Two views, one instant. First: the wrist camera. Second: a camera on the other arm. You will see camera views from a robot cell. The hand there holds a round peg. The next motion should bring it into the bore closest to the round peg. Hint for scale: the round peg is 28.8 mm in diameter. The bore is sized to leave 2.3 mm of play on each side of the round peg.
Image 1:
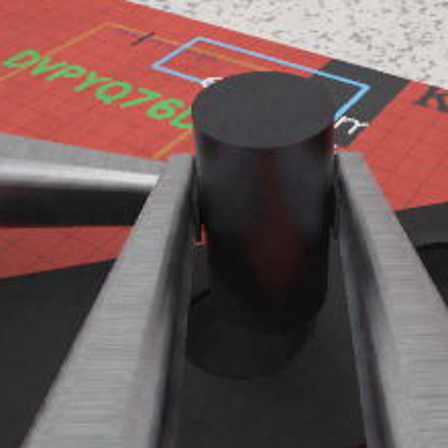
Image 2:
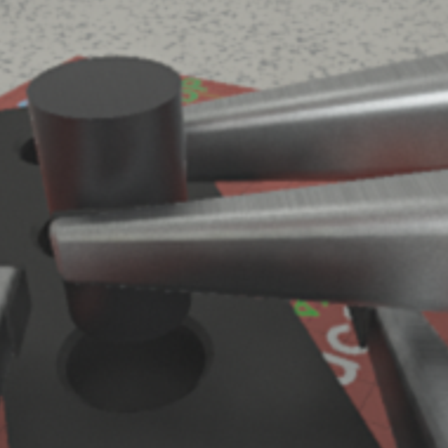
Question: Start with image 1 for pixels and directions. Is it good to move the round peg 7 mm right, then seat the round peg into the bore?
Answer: No. That move goes the wrong way. Move the round peg 7 mm left. Then guide it straight in.
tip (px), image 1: [269, 288]
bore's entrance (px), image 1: [243, 319]
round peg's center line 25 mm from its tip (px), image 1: [266, 210]
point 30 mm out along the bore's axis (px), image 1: [239, 230]
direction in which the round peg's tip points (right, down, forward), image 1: [0.00, 0.76, 0.65]
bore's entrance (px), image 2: [135, 354]
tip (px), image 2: [130, 301]
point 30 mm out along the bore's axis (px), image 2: [120, 248]
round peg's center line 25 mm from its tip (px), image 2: [119, 210]
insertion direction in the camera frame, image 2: [0.03, 0.76, 0.65]
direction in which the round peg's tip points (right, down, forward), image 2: [0.01, 0.75, 0.66]
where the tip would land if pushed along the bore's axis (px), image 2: [135, 335]
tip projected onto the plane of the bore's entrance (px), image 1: [269, 317]
